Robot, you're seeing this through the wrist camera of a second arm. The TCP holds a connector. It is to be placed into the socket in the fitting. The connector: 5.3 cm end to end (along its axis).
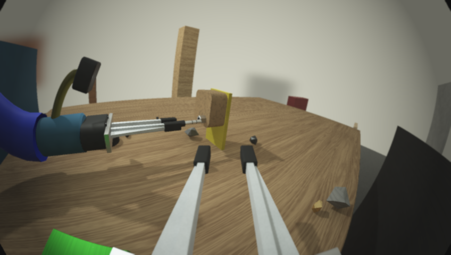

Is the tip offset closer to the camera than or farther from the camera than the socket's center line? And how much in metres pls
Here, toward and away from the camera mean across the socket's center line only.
Can't tell exactly from this view: probably between 0.0150 m closer and 0.0010 m farther. I'd look again from closer, or from another side.
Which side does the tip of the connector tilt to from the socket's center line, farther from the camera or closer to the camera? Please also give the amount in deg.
Unclear from this view: probably between 21.0 degrees closer and 7.0 degrees farther. A closer look or another angle would help.
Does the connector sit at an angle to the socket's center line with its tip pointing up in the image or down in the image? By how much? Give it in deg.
Up, 2.0 degrees
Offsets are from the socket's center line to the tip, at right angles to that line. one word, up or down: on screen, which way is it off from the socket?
down
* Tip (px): [201, 121]
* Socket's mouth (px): [198, 119]
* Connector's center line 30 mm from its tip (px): [184, 123]
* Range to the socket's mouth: 27.3 cm
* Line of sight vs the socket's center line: 63.5 degrees
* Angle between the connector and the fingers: 2.8 degrees
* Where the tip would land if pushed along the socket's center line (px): [201, 121]
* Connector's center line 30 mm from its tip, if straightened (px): [184, 122]
